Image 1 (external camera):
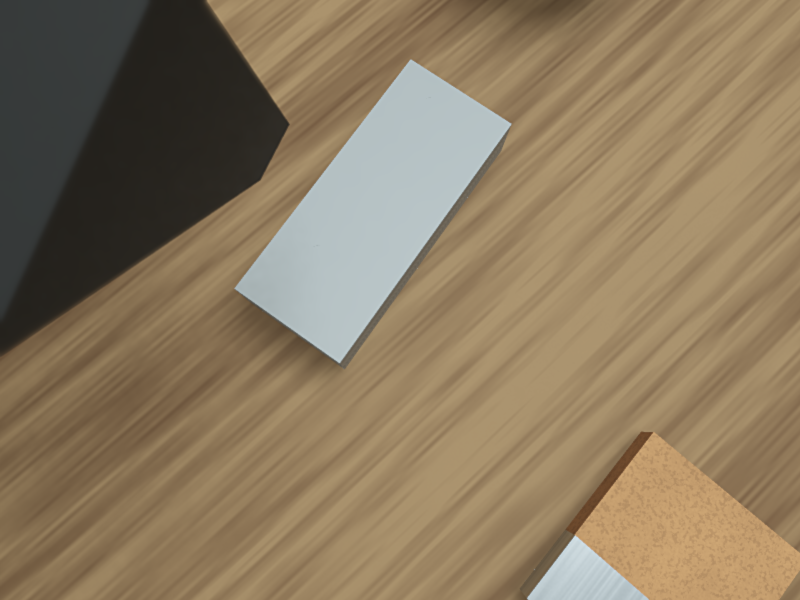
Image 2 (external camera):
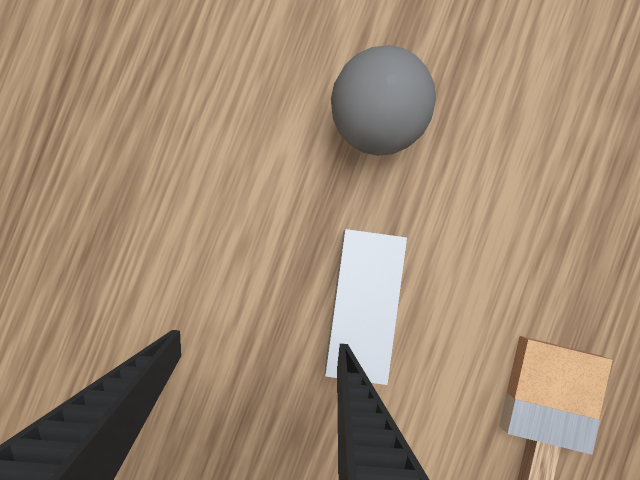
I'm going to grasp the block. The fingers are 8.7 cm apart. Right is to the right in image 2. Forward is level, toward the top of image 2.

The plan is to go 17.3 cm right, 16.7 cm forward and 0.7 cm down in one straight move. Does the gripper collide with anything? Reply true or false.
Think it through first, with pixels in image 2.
Path of the gripper's tip: (259, 349) to (562, 56)
Height above the table: 8.4 cm to 7.7 cm
Nothing is in the way.
Answer: false
